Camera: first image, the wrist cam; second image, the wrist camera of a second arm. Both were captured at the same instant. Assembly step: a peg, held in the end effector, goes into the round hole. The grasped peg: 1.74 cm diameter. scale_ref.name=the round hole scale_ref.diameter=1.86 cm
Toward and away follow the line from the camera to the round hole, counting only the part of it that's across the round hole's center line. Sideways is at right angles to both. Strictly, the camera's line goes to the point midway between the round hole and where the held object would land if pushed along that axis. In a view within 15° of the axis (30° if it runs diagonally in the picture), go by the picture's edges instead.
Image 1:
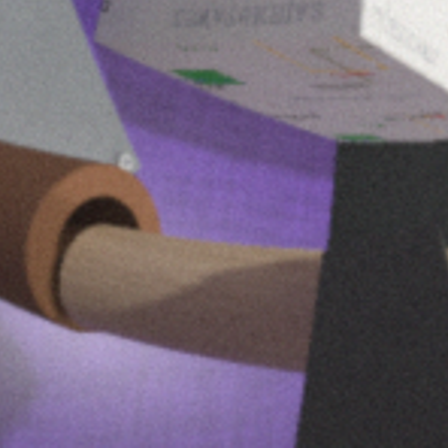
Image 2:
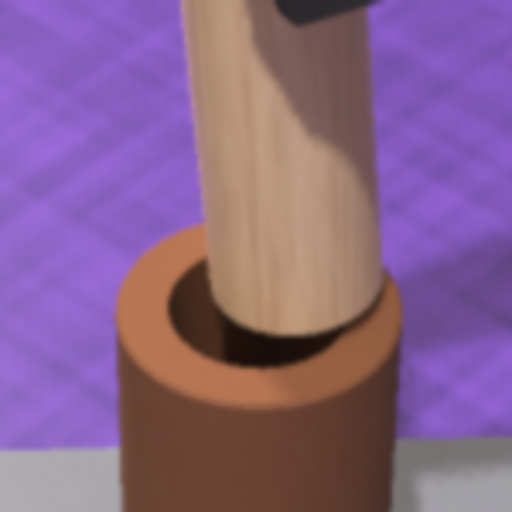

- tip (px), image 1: x=100, y=277
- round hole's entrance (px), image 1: x=101, y=250
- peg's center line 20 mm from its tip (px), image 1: x=215, y=300
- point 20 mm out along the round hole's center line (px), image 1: x=206, y=276
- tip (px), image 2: x=297, y=276
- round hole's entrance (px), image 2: x=259, y=306
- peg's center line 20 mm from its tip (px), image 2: x=284, y=115
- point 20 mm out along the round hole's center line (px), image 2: x=261, y=147
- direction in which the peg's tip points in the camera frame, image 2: [0.08, 0.62, 0.78]
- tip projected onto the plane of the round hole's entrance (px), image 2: x=296, y=291
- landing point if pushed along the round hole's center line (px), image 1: x=91, y=274

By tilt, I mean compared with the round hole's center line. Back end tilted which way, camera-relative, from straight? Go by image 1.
Away from the camera.

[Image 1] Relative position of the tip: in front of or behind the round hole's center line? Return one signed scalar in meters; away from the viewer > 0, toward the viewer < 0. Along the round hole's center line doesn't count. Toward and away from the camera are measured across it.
-0.0006

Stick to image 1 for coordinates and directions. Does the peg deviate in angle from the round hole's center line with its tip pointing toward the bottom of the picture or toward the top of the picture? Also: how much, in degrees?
3° down

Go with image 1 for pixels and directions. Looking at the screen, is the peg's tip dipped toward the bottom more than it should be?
Yes
